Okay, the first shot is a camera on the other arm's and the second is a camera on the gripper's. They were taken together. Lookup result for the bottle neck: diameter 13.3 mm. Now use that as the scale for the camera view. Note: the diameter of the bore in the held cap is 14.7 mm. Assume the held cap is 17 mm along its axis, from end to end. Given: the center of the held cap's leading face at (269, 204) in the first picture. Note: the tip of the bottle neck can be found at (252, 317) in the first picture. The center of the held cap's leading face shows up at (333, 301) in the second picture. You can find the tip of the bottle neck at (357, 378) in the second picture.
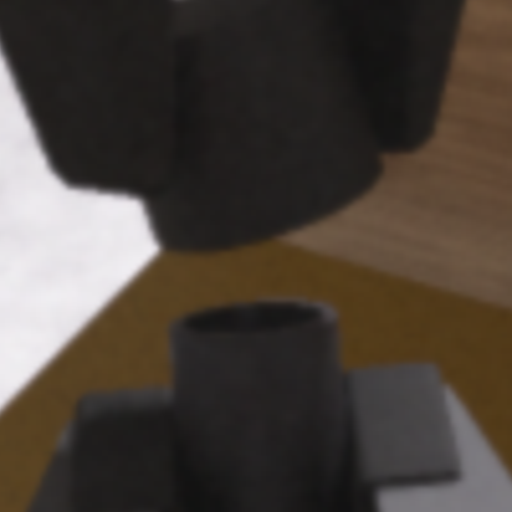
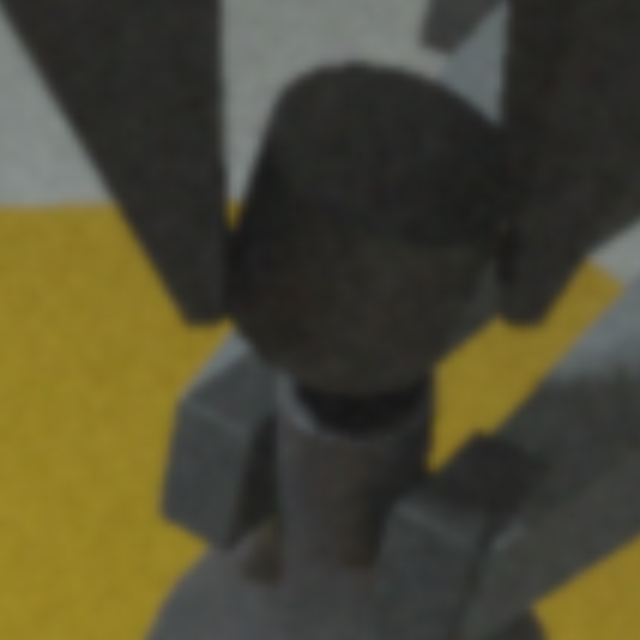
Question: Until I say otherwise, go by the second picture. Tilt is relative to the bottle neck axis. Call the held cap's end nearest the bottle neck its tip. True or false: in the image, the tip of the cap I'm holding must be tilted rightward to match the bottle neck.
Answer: True

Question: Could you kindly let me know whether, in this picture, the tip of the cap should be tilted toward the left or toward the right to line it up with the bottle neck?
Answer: The tip should be tilted toward the right.

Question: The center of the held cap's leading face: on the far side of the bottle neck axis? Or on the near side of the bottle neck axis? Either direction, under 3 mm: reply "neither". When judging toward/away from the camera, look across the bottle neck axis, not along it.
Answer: neither

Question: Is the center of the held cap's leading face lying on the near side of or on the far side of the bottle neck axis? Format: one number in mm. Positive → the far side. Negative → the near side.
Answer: 0.4
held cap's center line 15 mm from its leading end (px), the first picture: (210, 24)
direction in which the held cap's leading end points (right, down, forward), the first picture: [0.29, 0.93, 0.24]
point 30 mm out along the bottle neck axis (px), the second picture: (367, 93)
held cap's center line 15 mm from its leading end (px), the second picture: (390, 165)
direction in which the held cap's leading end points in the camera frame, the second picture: [-0.26, 0.64, 0.72]
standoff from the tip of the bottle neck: 8.6 mm
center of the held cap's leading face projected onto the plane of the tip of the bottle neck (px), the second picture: (332, 373)
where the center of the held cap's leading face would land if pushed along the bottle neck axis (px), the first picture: (278, 313)

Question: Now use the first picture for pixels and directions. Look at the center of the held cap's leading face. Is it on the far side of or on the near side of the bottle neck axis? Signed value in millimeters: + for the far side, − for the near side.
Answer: 0.7
